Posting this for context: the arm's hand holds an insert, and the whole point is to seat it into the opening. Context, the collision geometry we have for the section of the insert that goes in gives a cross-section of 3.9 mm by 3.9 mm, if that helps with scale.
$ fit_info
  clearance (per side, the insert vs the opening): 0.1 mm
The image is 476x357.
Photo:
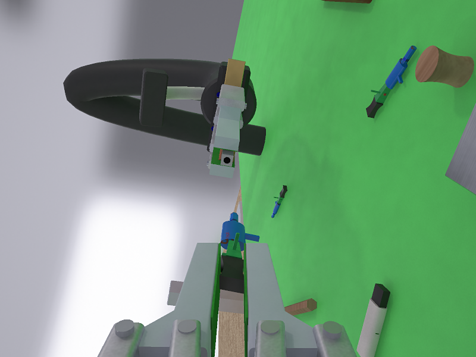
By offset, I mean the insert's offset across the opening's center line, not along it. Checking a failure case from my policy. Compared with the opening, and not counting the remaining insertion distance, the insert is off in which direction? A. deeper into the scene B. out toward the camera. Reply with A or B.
A
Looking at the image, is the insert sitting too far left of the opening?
No
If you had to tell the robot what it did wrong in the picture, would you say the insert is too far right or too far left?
I'd say it's too far right.
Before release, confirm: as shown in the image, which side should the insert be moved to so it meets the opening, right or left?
Left
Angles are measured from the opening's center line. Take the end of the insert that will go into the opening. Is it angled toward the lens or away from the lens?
Away from the lens
